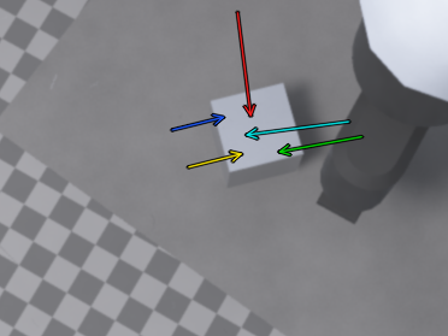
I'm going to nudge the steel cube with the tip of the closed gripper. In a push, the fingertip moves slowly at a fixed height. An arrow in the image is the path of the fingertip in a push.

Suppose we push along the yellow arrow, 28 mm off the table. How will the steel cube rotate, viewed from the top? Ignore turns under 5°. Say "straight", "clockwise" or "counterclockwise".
counterclockwise
